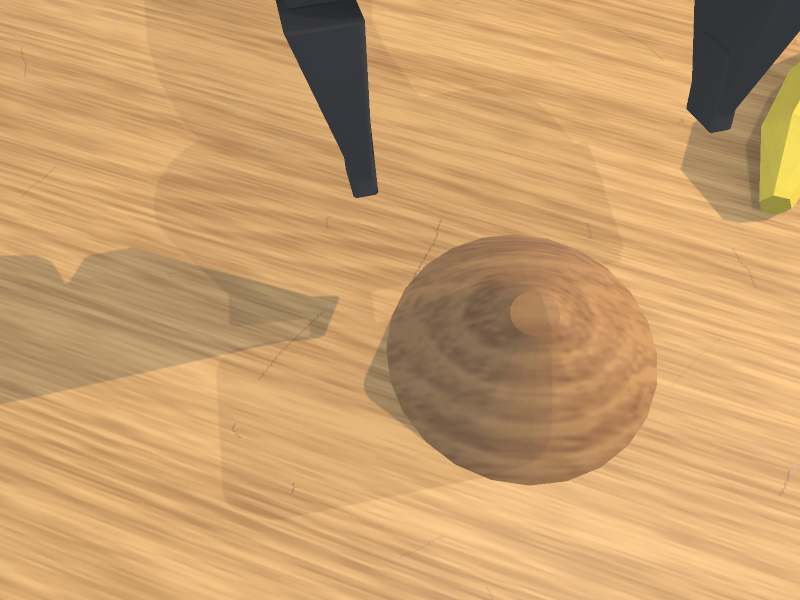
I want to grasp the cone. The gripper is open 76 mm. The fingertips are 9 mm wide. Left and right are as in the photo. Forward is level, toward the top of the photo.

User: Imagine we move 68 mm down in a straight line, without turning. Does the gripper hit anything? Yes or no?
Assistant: Yes
